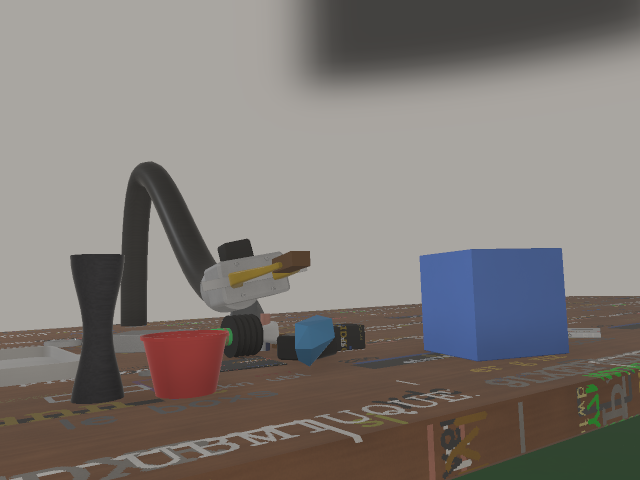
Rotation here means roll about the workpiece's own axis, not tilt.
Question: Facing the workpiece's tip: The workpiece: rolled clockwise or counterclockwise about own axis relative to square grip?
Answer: Clockwise

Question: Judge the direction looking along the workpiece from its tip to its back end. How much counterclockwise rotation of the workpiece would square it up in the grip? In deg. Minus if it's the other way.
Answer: +10
